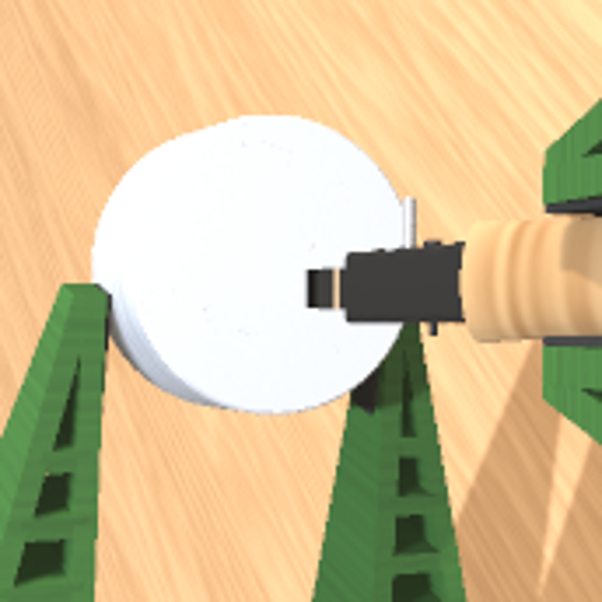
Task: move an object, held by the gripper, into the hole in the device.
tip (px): x=323, y=289
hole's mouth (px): x=317, y=289
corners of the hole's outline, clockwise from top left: x=306, y=270, x=329, y=270, x=329, y=308, x=305, y=308
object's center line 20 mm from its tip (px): x=413, y=285
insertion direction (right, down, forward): [-0.52, 0.02, 0.85]
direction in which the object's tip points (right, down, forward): [-0.52, 0.03, 0.85]
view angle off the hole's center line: 23°
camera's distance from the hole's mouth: 18.8 cm
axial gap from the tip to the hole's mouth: 29.2 mm
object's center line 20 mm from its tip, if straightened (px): x=412, y=286
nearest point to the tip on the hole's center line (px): x=428, y=285
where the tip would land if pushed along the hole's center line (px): x=223, y=293

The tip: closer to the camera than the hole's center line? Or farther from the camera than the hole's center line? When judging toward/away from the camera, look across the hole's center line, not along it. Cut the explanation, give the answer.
closer

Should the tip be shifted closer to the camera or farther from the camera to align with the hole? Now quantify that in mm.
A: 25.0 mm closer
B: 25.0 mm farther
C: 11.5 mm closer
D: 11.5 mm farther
D

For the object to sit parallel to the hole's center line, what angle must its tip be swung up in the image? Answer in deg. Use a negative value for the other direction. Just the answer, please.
0
